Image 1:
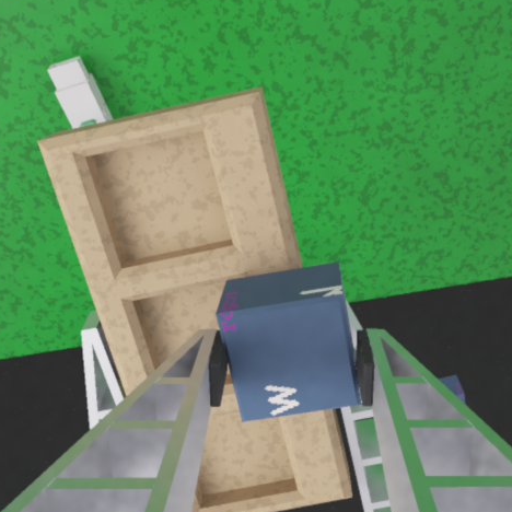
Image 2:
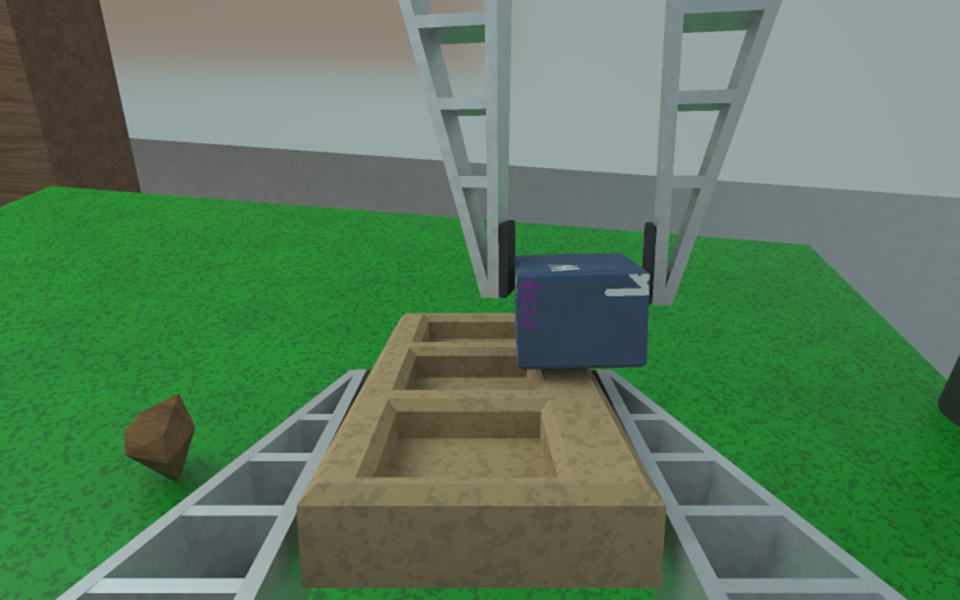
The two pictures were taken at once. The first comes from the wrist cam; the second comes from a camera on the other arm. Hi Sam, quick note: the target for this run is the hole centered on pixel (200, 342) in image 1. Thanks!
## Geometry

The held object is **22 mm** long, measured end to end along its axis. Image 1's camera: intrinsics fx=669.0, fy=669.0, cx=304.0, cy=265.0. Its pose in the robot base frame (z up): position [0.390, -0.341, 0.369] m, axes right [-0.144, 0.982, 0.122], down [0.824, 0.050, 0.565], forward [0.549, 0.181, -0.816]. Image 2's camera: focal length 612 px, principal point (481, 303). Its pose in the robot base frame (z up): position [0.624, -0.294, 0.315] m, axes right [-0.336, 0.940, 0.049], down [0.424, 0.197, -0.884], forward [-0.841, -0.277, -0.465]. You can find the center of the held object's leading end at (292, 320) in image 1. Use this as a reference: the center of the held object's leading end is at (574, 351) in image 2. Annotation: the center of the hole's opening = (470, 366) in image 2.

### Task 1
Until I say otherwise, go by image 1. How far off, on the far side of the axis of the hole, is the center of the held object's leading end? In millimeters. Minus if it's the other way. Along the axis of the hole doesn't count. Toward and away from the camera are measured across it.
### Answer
-11

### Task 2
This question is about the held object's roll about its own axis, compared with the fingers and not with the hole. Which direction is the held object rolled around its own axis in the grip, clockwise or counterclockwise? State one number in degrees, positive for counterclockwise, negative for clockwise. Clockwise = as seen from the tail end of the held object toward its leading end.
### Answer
11

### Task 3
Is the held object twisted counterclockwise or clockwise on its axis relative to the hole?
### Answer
Clockwise
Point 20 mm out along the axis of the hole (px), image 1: (189, 381)
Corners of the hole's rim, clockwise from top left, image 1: (130, 303), (241, 280), (267, 380), (162, 401)
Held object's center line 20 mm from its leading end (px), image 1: (290, 357)
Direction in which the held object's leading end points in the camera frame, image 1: [0.01, -0.35, 0.94]
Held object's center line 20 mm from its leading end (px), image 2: (574, 270)
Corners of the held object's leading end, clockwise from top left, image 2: (519, 338), (619, 335), (641, 367), (522, 369)
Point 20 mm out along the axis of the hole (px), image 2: (470, 284)
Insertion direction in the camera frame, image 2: [0.00, 0.98, 0.21]
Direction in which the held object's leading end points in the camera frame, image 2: [0.03, 0.98, 0.21]
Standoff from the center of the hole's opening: 3 mm
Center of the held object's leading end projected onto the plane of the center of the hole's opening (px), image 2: (574, 363)
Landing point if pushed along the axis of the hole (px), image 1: (292, 315)

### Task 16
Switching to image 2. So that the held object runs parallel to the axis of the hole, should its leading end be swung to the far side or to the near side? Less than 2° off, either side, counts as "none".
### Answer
none
